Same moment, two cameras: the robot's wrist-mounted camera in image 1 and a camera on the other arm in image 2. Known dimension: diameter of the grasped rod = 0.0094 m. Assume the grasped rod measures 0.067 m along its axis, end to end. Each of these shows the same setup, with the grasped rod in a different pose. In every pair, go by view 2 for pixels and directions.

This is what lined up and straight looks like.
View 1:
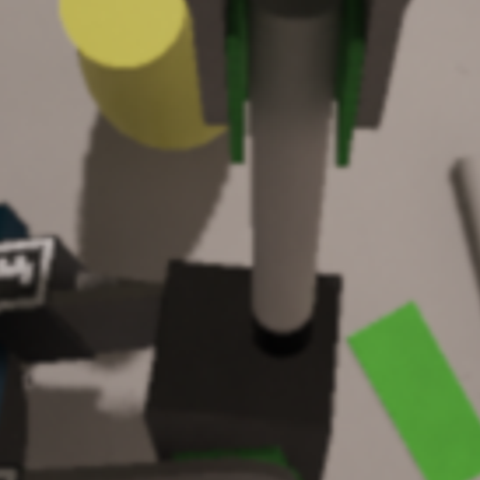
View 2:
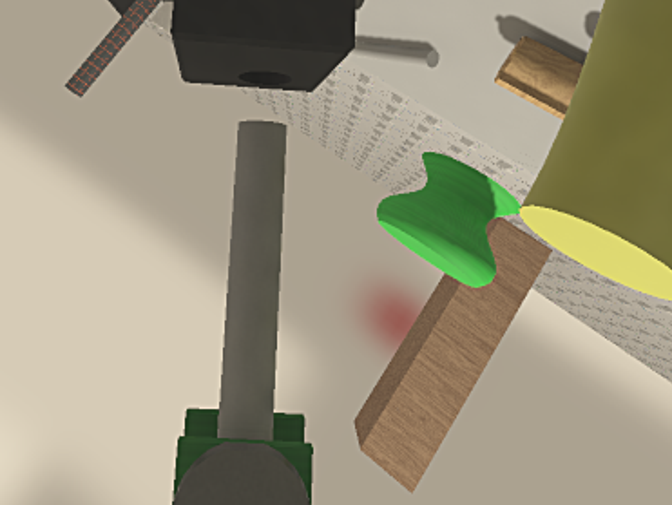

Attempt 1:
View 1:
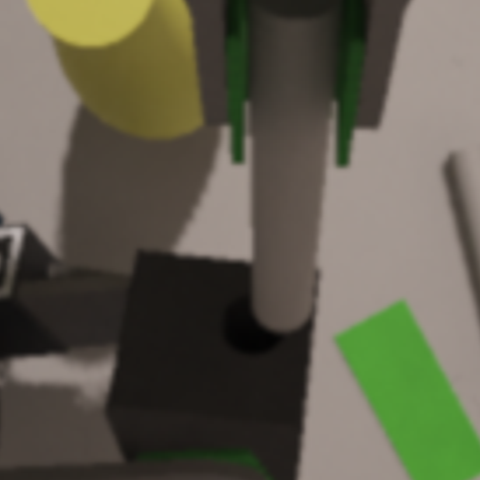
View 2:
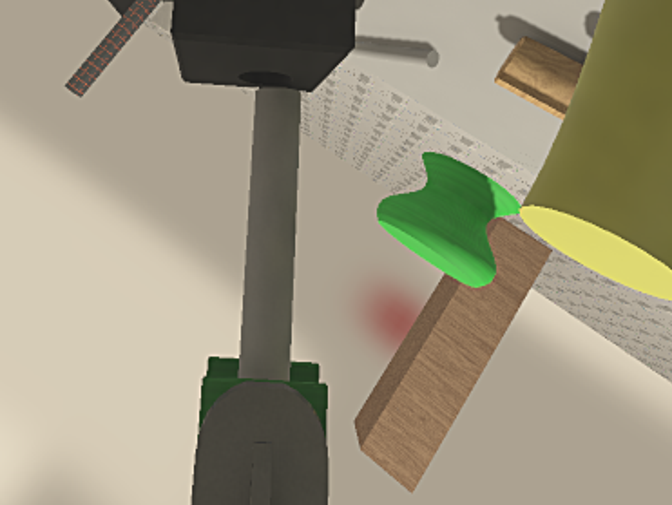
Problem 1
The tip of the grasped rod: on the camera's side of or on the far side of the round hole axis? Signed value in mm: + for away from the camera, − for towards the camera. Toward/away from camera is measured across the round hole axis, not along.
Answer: 4.6
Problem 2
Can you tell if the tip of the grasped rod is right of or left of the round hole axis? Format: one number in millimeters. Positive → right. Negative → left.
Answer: 2.8
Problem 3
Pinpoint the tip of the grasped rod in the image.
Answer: (278, 92)

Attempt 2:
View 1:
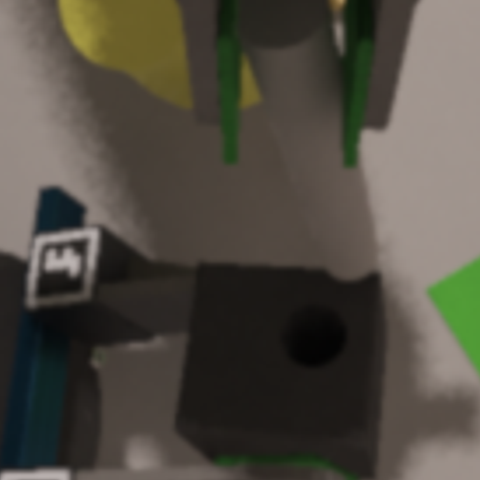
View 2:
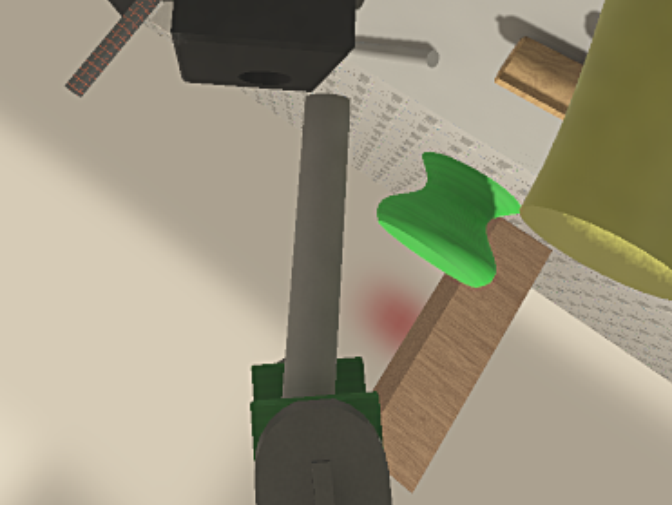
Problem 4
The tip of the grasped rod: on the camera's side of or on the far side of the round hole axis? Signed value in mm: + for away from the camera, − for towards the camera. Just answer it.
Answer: 6.9
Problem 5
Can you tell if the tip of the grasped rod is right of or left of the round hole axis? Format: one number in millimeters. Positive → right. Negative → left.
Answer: 12.7
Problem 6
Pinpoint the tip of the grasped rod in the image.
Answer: (327, 99)
